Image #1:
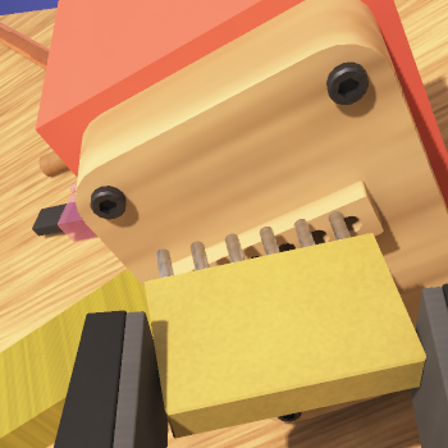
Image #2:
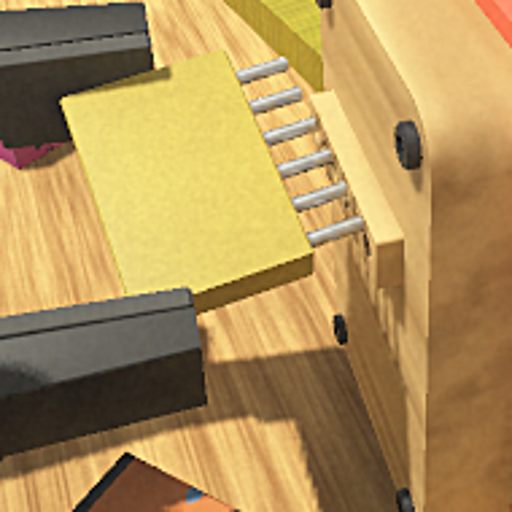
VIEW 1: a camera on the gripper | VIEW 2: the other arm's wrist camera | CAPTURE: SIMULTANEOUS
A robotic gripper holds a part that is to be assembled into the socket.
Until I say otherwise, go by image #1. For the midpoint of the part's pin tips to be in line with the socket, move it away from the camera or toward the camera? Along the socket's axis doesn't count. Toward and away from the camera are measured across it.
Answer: Away
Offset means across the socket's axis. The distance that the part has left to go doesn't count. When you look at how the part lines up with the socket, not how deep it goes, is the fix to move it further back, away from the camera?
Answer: Yes
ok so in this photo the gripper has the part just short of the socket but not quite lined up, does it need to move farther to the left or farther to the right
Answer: farther to the right
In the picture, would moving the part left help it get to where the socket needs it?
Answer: No
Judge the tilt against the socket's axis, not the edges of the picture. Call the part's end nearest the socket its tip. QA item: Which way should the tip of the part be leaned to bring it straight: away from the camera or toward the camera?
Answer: The tip should be leaned 2° away from the camera.
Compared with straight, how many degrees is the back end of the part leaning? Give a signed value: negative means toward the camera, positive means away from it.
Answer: +2°
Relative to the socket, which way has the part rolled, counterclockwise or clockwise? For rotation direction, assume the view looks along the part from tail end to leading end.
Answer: Clockwise
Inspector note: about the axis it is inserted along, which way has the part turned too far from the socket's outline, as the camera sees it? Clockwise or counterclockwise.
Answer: clockwise
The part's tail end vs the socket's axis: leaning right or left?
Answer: Right
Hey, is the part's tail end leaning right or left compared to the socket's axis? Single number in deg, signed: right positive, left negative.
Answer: 8
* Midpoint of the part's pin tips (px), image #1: (248, 235)
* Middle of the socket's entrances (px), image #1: (271, 258)
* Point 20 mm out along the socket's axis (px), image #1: (283, 360)
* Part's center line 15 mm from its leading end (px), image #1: (271, 312)
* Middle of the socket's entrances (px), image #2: (340, 185)
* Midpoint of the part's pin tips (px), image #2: (322, 139)
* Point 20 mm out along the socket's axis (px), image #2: (189, 214)
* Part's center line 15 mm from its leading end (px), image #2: (209, 176)
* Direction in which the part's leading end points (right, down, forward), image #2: [0.93, -0.32, 0.17]
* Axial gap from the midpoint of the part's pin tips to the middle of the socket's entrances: 2 mm
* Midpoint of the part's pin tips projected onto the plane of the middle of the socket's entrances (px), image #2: (337, 136)
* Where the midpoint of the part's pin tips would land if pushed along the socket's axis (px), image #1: (247, 226)
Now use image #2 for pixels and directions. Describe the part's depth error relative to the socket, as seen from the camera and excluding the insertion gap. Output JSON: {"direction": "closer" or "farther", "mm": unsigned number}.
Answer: {"direction": "closer", "mm": 4}
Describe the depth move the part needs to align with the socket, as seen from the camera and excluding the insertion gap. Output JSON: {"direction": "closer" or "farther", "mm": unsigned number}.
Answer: {"direction": "farther", "mm": 4}
